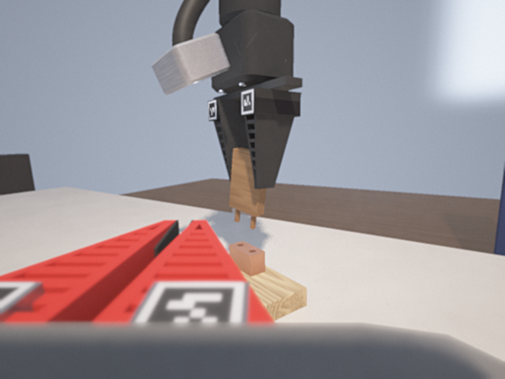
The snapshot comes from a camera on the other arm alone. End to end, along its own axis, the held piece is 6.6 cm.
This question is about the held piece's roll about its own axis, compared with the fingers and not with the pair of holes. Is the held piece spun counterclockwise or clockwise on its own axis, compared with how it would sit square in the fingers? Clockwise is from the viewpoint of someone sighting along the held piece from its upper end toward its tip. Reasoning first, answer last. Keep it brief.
Across its tip, its midline runs from x=235, y=220 to x=254, y=229
Square in the fingers, that would run from x=238, y=219 to x=251, y=230
So it's rolled about 18° counterclockwise
Answer: Counterclockwise
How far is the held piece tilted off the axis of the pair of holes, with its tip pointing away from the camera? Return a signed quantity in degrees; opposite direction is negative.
+9
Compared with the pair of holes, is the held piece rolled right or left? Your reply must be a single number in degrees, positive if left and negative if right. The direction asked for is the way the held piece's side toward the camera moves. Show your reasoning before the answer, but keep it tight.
Across its tip, its midline runs from x=235, y=220 to x=254, y=229
Matched to the pair of holes, that would run from x=237, y=219 to x=252, y=230
So it's rolled about 16° right
Answer: -16
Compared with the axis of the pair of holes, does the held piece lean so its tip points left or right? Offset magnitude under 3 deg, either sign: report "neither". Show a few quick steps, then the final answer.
Tip at x=244, y=224
50 mm back along its center line: x=249, y=170
If it were straight, that would be at x=242, y=168
The difference has a component of 7.1 px right
At about 1.19 px/mm, that's 7.1 / 1.19 = 6.0 mm
Its upper end leans asin(6.0 / 50) = 7° that way, so its tip points left
Answer: Left
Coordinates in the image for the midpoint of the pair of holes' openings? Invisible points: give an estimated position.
x=246, y=248
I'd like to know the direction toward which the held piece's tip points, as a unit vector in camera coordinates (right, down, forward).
[-0.10, 0.94, 0.33]
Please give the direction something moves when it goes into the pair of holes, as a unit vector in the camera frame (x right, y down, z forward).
[0.03, 0.98, 0.19]
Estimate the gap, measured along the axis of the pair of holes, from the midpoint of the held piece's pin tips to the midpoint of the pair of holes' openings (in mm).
15.5
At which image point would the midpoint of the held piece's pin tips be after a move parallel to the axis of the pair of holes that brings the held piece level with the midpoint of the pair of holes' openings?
x=245, y=241
